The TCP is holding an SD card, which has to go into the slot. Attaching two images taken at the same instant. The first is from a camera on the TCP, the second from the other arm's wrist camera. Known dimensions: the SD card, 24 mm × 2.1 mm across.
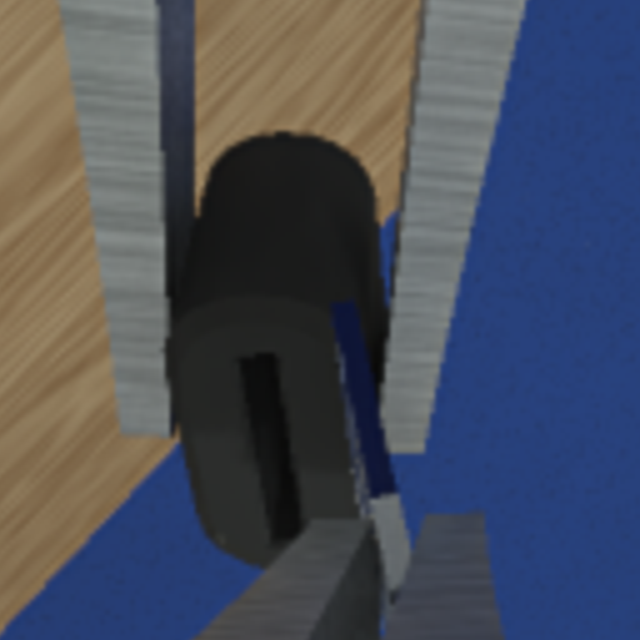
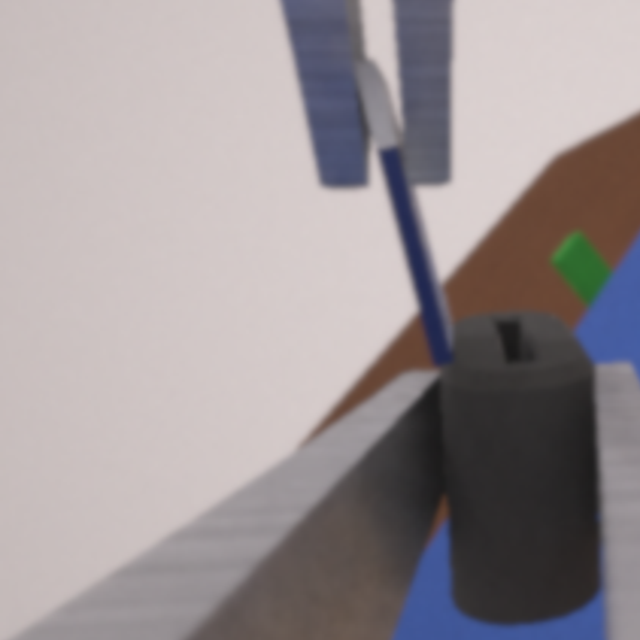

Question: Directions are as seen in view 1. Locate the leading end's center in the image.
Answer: (354, 398)

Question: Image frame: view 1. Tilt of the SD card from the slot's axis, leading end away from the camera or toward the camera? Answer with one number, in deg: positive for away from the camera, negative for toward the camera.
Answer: 0.0

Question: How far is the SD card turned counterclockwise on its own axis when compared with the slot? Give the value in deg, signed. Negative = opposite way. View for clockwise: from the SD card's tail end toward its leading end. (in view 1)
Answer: +0.5

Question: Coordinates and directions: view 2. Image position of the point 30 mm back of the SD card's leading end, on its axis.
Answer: (377, 90)

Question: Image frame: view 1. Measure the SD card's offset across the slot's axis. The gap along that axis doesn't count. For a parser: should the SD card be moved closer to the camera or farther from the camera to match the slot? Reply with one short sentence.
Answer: It should be moved farther from the camera.

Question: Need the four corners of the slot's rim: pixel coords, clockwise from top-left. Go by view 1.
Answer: (236, 358), (274, 357), (304, 544), (270, 545)

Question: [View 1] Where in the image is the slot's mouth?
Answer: (272, 456)

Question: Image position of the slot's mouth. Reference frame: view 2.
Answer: (514, 336)

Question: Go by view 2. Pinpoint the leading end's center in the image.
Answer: (443, 343)

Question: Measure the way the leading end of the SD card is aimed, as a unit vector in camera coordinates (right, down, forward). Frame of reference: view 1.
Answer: [-0.28, -0.64, 0.71]

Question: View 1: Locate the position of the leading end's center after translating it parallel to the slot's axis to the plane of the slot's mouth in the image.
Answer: (356, 384)

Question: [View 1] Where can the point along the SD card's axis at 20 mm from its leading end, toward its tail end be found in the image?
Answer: (389, 565)

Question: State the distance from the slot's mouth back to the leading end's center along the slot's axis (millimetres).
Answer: 1.9 mm

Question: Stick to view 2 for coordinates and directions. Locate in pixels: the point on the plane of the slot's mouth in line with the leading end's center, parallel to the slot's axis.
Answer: (444, 359)

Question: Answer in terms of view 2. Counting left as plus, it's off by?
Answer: 8.5 mm

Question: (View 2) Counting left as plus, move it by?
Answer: -8.5 mm
